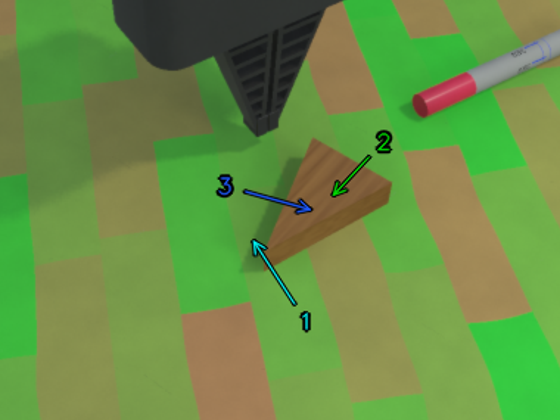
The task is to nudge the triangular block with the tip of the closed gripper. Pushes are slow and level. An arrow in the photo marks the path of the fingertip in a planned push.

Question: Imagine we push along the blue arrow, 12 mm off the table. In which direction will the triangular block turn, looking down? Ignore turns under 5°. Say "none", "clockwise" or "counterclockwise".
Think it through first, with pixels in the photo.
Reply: The push goes from (245, 191) to (309, 209).
In the photo, it goes mostly right.
The center of mass is at (323, 198).
The push's line passes below the center of mass.
Pushing right, below the center of mass, turns it counterclockwise.
Answer: counterclockwise
